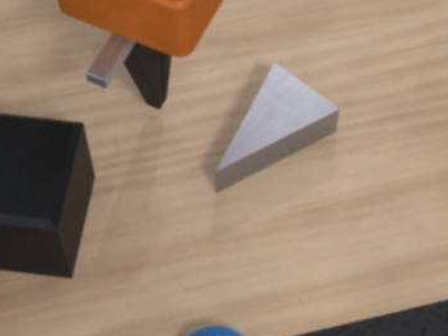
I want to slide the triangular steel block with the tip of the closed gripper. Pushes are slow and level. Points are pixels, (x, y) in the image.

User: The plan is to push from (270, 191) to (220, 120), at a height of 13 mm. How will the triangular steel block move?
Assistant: It slides, and turns clockwise by about 50° (seen from above).
